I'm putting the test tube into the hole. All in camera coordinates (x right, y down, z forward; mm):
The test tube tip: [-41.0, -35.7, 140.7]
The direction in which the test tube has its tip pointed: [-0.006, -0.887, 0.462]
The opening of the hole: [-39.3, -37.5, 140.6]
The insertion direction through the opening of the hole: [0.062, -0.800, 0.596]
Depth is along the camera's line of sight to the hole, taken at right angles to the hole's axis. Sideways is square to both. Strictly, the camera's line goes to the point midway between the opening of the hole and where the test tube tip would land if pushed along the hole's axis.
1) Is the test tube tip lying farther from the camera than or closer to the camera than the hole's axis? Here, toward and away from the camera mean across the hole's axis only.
farther
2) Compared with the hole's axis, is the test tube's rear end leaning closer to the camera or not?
no
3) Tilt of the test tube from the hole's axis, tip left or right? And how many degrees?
left, 8°
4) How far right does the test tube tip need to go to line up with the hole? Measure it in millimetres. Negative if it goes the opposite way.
1
